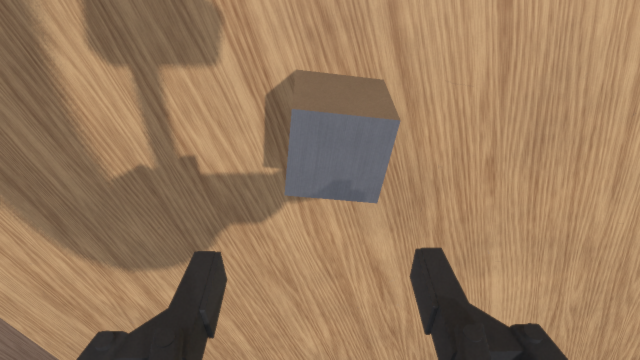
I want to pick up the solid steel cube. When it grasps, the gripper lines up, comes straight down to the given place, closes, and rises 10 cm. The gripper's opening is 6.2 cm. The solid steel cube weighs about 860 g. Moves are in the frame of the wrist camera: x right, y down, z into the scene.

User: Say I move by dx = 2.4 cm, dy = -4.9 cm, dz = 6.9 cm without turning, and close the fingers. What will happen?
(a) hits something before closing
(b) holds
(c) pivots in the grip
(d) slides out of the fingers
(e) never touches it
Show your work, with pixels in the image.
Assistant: Open fingertips: (306, 140) and (425, 139)
Their height above the table: 2.8 cm
Way in: a finger hits the solid steel cube at (305, 173).
Answer: a

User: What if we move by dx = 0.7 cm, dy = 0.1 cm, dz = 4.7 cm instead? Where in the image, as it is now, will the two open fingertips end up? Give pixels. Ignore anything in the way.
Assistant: (265, 242) and (400, 240)

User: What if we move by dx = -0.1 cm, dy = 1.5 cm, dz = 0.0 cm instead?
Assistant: (222, 309) and (410, 306)
